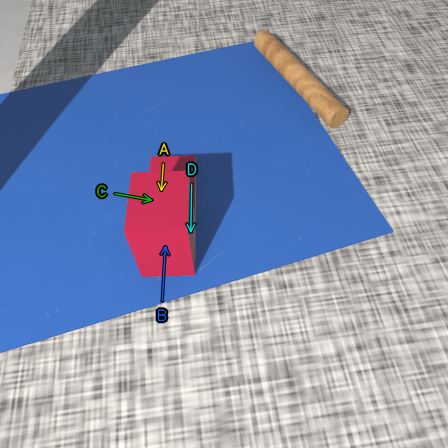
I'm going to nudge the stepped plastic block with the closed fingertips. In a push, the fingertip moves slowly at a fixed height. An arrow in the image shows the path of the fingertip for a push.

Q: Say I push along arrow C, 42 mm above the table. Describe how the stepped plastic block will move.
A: It slides, and turns clockwise by about 15° (seen from above).

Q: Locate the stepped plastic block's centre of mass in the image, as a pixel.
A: [165, 219]
